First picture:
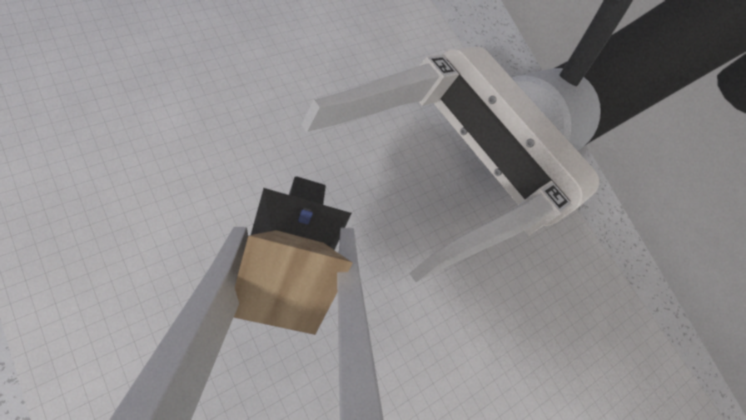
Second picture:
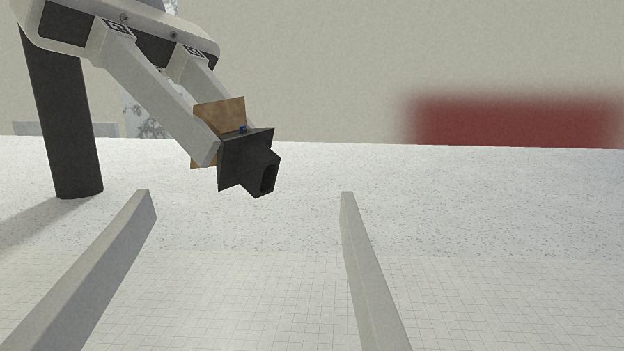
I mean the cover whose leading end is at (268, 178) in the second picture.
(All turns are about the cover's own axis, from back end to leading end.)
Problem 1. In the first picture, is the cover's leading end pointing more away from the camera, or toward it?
Away

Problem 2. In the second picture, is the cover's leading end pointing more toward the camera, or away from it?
Toward

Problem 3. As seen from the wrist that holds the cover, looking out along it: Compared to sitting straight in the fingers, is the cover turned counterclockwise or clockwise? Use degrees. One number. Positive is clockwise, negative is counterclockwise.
+20
